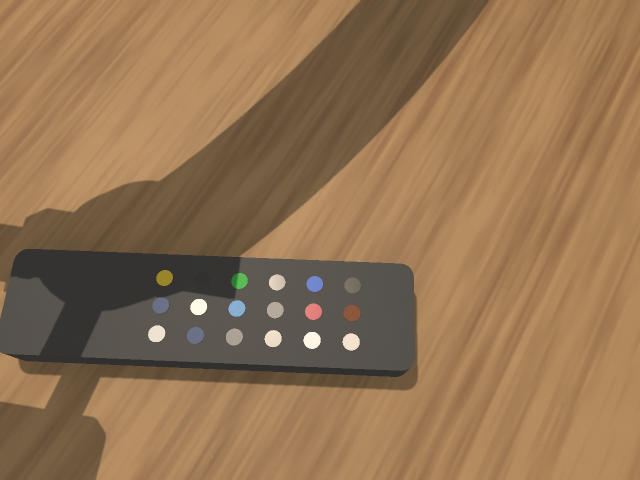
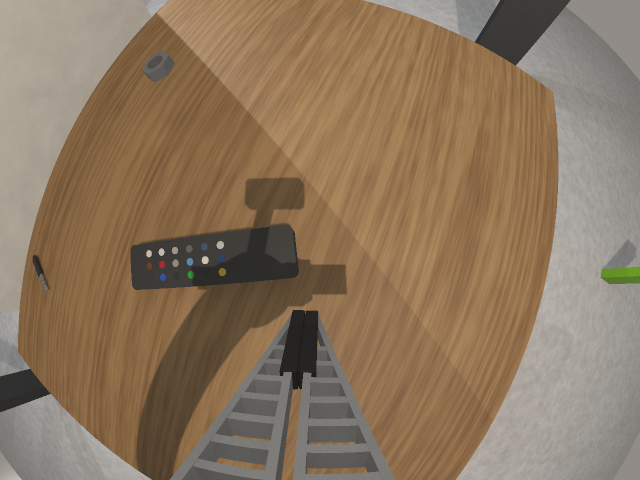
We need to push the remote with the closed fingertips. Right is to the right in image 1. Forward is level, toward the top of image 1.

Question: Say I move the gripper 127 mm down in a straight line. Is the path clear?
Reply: No.
